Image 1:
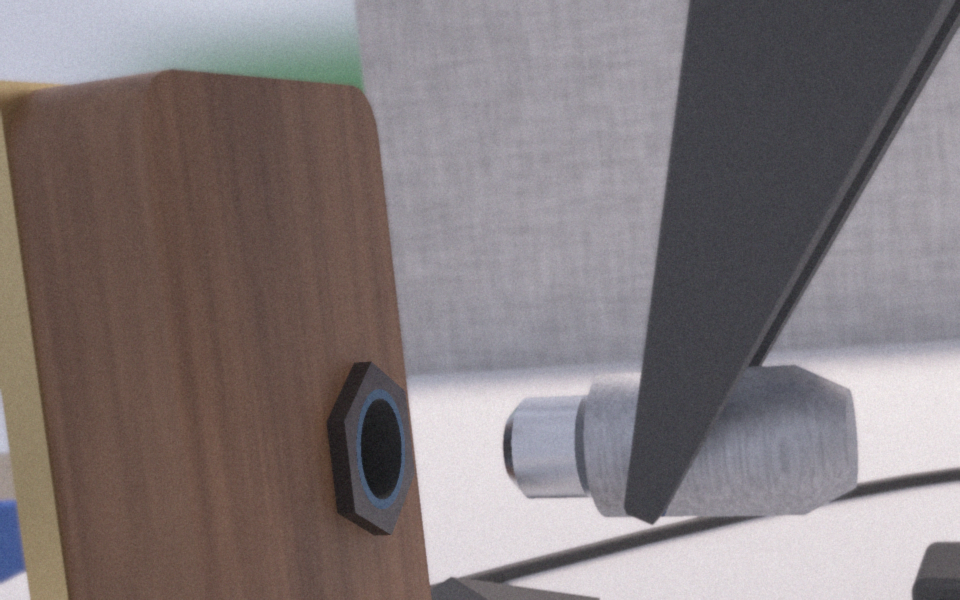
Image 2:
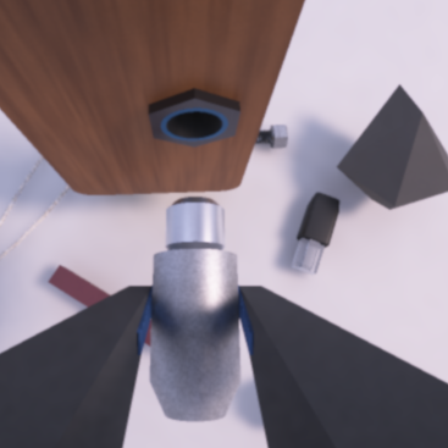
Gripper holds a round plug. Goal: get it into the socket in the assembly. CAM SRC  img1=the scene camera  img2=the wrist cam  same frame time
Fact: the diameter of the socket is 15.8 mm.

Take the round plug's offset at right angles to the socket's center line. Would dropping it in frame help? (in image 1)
No

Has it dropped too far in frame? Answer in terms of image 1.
Yes

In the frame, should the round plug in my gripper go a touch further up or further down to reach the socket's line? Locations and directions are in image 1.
up

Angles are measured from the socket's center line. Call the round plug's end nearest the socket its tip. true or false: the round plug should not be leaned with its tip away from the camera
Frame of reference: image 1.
true

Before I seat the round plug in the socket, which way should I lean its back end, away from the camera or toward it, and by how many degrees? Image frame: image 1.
Away from the camera, by 2 degrees.

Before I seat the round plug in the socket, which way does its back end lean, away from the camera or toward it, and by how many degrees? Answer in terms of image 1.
Toward the camera, by 2 degrees.
